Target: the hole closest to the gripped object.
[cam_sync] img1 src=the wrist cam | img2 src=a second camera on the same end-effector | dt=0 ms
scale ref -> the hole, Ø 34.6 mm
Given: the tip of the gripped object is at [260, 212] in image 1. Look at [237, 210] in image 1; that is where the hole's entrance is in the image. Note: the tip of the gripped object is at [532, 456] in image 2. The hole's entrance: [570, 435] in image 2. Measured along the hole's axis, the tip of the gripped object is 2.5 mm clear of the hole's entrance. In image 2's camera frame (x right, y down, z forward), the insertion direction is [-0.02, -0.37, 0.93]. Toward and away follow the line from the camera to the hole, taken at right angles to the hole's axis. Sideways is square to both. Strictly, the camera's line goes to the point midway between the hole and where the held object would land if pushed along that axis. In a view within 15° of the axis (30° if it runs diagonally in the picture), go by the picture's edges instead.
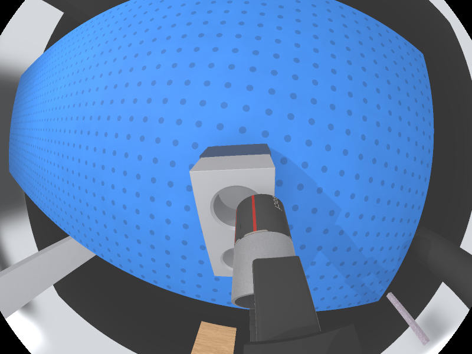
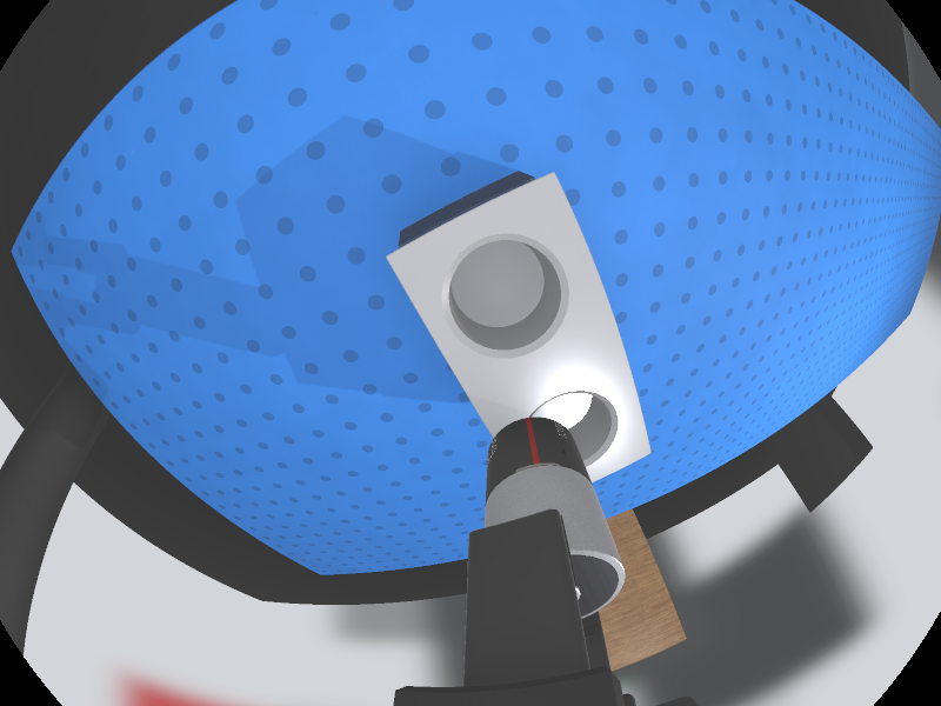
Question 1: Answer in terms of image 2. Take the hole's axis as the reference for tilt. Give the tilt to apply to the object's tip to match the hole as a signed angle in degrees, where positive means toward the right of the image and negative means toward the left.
-2°
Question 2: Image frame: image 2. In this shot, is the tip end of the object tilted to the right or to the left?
It's tilted to the right.
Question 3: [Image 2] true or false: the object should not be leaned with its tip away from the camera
true
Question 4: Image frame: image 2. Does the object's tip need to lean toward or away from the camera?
It needs to lean toward the camera.
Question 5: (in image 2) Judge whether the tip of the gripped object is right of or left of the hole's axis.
left
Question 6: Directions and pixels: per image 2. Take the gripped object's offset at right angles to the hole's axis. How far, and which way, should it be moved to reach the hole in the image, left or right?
16 mm right
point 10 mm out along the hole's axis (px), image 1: [236, 218]
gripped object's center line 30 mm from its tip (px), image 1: [263, 249]
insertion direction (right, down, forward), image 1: [0.08, -0.39, 0.92]
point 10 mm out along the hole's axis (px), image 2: [578, 452]
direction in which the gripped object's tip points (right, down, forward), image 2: [0.07, -0.25, 0.97]
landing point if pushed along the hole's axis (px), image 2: [531, 451]
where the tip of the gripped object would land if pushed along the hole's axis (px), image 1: [260, 210]
